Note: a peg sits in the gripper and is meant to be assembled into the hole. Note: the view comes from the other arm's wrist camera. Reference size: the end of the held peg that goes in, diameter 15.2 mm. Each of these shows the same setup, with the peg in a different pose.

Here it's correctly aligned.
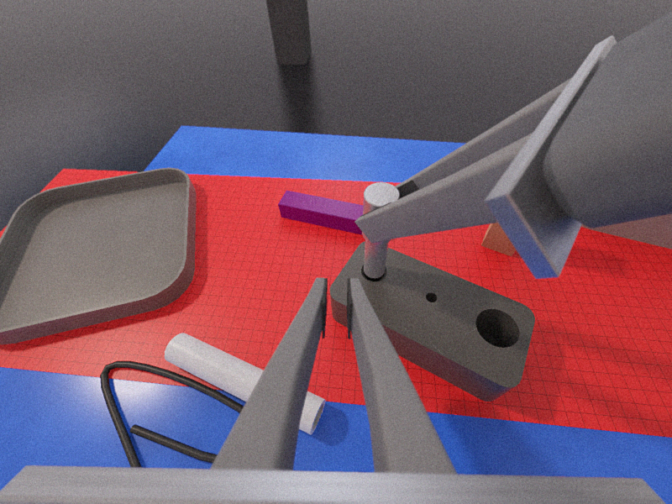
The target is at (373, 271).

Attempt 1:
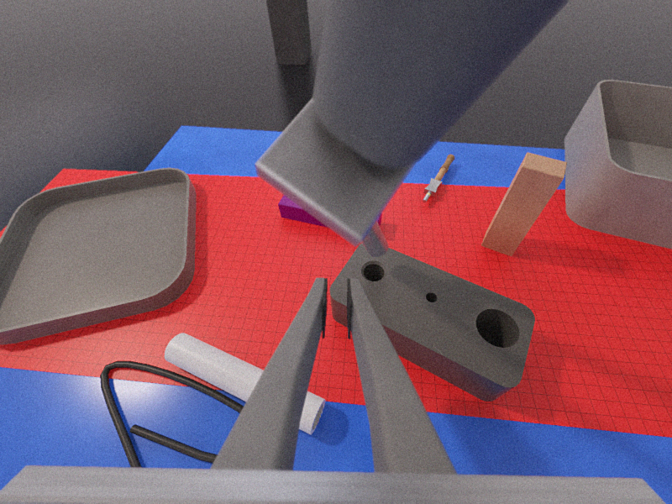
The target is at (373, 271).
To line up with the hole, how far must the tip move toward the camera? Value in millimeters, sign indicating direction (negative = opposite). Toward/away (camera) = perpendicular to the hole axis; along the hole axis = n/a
4.2
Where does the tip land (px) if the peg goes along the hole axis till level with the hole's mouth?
(376, 266)

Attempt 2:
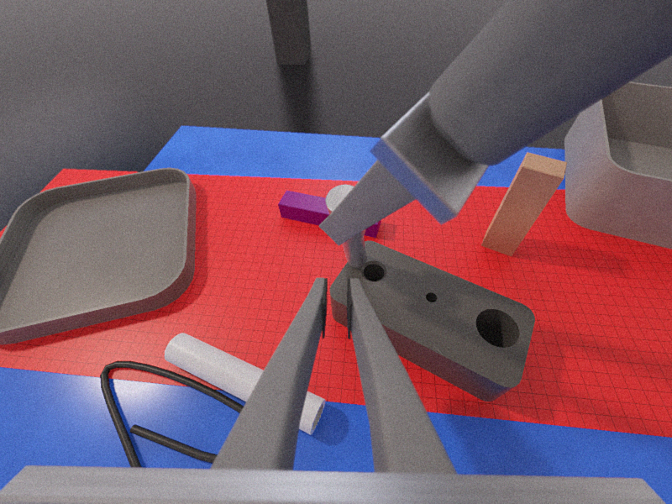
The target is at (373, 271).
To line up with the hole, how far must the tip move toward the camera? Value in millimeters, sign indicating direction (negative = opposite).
8.7
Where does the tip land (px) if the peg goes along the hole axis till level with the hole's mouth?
(357, 260)

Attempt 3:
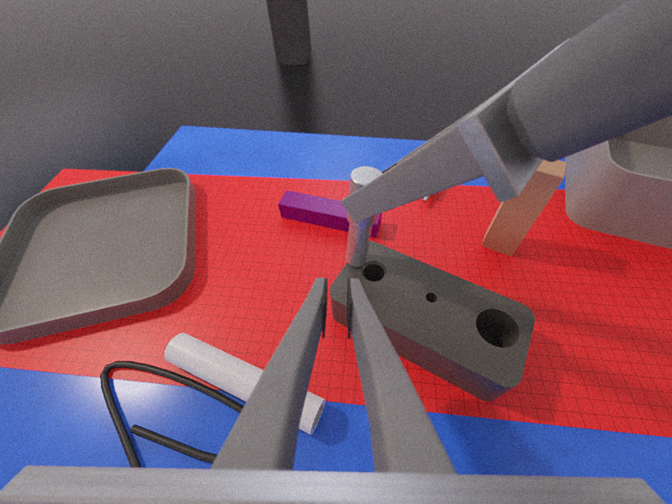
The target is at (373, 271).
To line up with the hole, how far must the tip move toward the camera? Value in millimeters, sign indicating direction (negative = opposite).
8.5
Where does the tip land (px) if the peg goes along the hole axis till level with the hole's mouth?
(355, 260)

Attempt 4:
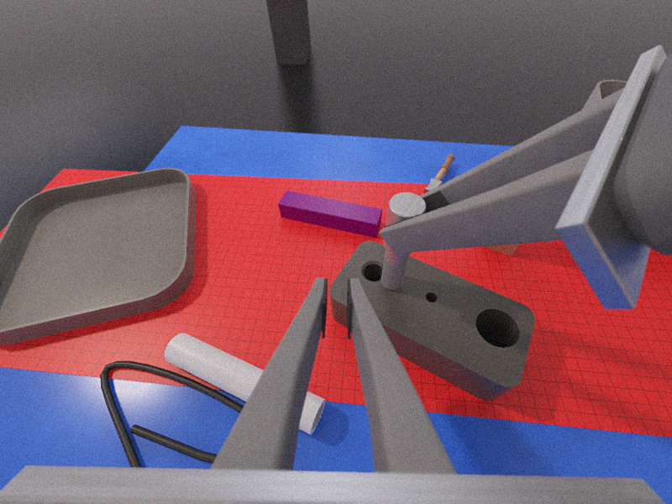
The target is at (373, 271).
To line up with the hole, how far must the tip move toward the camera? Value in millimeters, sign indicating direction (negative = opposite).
-7.0
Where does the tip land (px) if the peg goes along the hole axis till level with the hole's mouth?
(391, 282)

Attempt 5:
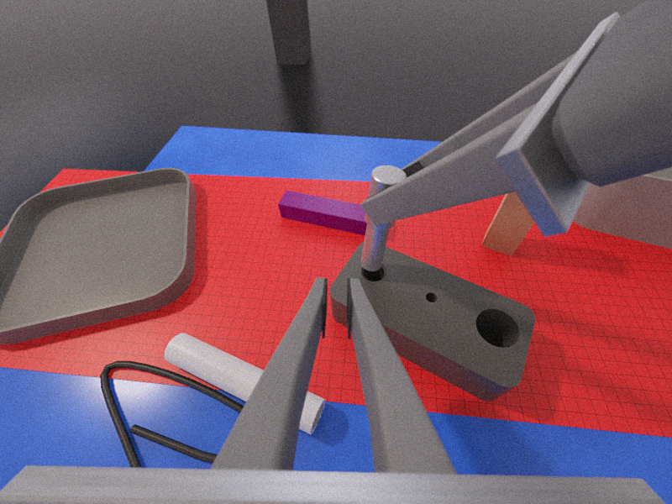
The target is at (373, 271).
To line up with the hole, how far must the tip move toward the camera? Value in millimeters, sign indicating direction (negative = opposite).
1.3
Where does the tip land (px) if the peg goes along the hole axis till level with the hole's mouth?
(370, 269)

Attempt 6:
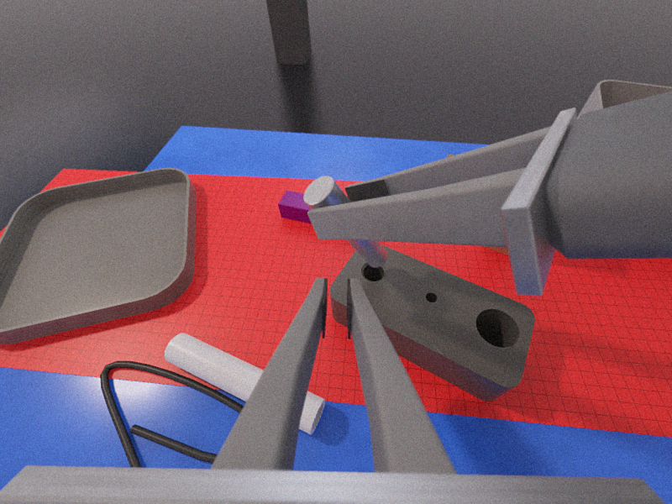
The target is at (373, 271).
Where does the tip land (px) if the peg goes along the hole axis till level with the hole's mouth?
(377, 271)
